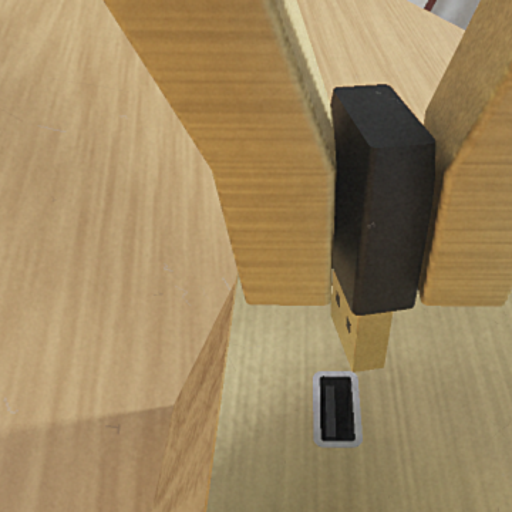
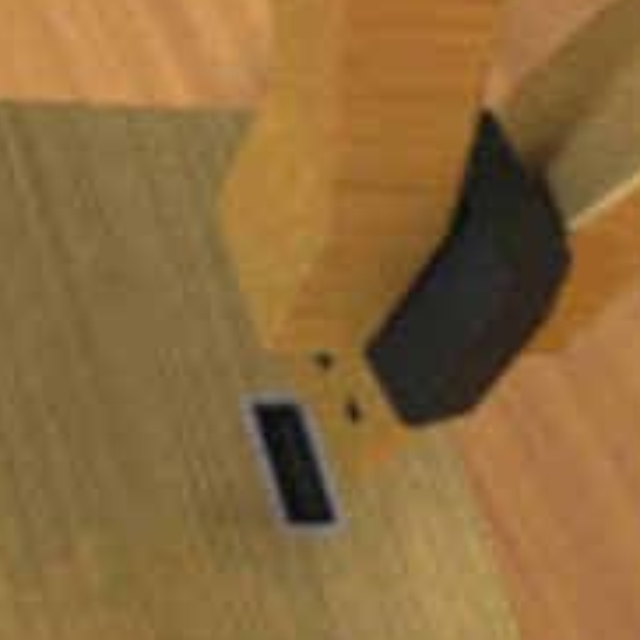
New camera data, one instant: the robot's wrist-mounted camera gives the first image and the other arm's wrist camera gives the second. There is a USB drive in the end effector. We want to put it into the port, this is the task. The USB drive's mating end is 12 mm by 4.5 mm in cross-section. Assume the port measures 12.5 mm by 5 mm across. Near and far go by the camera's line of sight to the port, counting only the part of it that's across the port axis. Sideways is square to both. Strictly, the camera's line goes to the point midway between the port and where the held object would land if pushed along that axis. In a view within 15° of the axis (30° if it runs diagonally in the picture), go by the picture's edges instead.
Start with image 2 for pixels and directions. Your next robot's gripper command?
Turn the USB drive 13 degrees clockwise, as seen from its rear end. Move the USB drive 3.4 mm away from the camera. Then guide it straight in.
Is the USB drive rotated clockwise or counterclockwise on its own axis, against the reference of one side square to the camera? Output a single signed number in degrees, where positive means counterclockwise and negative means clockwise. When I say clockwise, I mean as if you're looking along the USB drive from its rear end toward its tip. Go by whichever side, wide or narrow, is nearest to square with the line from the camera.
-30
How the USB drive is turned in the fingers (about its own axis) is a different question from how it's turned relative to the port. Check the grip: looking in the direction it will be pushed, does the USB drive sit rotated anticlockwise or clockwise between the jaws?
It sits rotated anticlockwise between the jaws.
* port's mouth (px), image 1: (336, 407)
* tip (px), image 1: (356, 340)
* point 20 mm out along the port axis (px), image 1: (343, 307)
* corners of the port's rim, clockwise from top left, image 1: (319, 376), (351, 376), (355, 441), (320, 441)
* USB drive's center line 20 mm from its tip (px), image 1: (369, 216)
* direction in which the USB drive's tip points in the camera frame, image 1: [-0.03, 0.72, 0.70]
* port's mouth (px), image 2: (293, 463)
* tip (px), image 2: (332, 416)
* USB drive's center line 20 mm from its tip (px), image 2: (433, 281)
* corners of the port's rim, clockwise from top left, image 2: (249, 403), (299, 402), (338, 524), (288, 526)
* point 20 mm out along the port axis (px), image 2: (389, 334)
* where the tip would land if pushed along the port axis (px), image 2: (278, 489)
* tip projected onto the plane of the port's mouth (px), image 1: (351, 394)
